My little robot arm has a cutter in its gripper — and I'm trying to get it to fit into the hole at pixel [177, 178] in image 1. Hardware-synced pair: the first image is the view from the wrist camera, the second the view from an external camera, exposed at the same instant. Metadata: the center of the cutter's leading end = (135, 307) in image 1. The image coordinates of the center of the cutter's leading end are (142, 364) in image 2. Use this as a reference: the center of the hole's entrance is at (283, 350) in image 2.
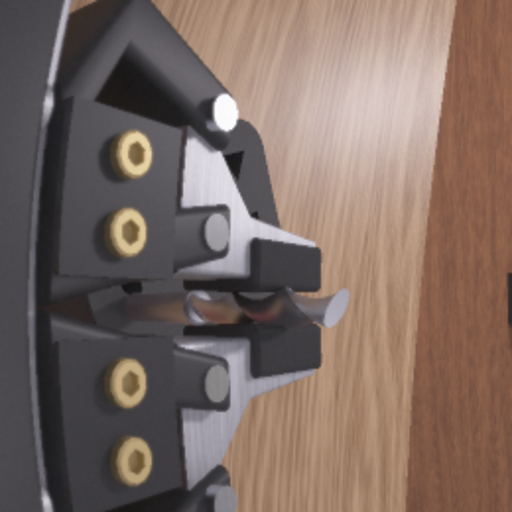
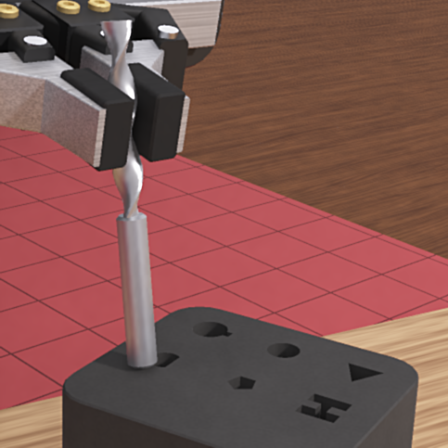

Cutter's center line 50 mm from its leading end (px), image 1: (248, 307)
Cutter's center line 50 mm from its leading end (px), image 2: (124, 132)
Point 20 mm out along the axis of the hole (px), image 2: (289, 267)
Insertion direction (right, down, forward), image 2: [-0.08, 0.95, 0.30]
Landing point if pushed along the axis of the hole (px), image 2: (142, 367)
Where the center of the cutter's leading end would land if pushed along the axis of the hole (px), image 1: (134, 307)

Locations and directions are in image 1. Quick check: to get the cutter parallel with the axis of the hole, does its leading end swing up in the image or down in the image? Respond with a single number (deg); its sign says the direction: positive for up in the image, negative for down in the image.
1.6

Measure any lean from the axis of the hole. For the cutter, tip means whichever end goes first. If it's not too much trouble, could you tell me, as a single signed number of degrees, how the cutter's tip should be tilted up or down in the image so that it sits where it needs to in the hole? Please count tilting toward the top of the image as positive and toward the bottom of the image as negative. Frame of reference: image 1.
+1.6°

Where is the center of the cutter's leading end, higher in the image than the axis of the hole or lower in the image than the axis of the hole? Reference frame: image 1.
Lower

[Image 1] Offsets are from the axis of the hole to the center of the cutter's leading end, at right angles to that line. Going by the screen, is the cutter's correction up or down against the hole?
The correction is up on the screen.

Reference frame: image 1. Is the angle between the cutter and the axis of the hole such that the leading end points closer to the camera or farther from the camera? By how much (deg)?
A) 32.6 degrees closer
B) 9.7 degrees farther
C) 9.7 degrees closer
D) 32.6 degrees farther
B

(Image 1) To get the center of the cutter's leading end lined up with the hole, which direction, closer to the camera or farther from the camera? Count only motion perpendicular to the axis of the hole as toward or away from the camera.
Farther

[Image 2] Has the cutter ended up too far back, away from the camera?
No

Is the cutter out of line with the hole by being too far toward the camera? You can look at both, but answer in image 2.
Yes
